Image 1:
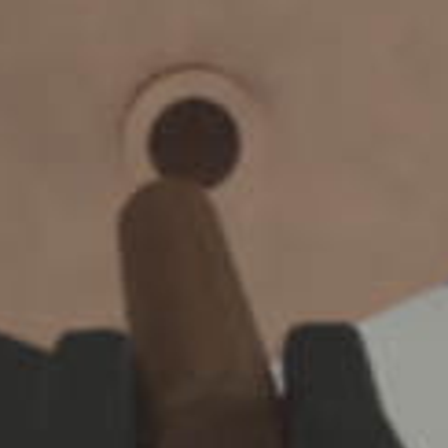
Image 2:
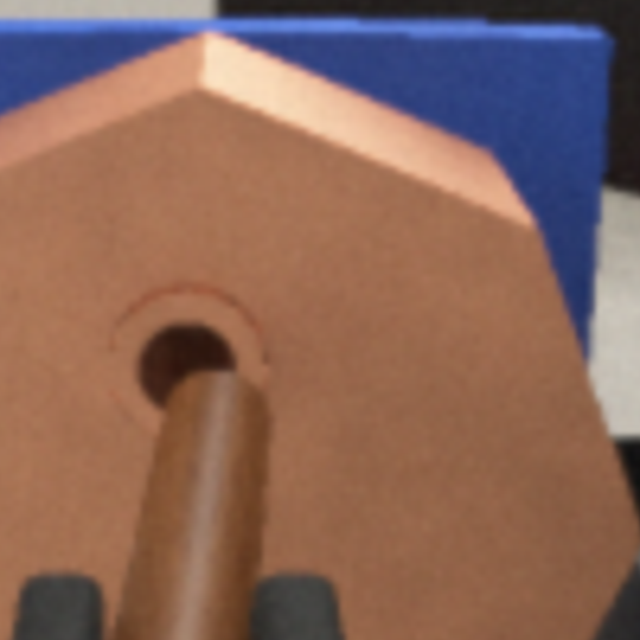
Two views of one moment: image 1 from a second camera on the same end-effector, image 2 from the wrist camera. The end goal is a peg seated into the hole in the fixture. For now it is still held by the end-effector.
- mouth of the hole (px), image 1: (194, 144)
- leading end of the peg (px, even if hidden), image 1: (167, 227)
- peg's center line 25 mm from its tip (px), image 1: (181, 290)
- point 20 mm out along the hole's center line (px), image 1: (199, 181)
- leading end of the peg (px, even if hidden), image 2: (218, 417)
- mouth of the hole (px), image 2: (187, 370)
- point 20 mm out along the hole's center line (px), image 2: (183, 425)
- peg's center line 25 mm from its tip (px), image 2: (204, 507)
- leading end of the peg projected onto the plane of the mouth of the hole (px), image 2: (219, 343)
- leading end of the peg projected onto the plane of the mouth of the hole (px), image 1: (164, 172)

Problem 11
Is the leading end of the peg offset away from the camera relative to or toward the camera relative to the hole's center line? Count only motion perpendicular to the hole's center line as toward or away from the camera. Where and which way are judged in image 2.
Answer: toward

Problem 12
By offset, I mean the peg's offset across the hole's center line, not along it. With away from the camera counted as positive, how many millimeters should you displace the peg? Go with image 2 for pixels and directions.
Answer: 3.7 mm

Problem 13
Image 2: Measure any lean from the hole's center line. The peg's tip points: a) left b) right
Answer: b

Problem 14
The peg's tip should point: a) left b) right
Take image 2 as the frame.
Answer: a

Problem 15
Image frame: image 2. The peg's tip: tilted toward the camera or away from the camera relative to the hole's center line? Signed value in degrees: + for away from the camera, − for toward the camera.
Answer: -1
